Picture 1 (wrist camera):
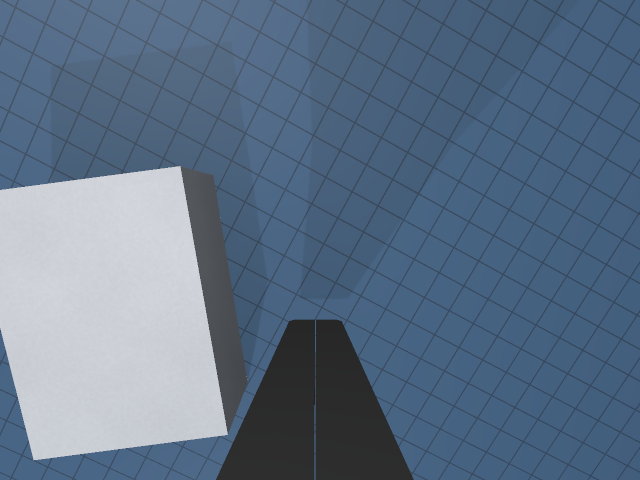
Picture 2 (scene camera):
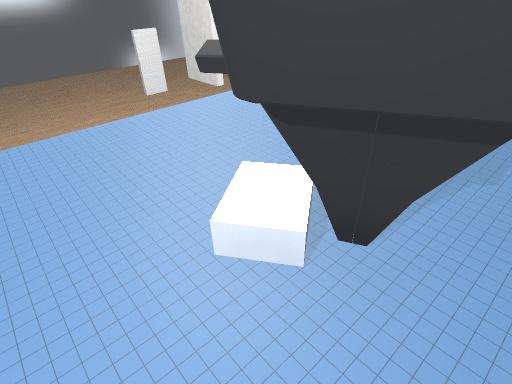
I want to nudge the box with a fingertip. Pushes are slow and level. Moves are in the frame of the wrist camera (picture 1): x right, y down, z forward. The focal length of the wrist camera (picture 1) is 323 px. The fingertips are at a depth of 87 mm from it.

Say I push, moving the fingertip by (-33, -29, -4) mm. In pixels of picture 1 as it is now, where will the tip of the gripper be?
(188, 219)

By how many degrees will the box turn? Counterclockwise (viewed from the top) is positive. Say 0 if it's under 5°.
21

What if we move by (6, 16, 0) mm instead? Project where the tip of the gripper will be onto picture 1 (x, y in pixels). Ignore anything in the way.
(336, 386)

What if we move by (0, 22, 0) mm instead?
(315, 411)

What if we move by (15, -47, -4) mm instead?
(374, 149)
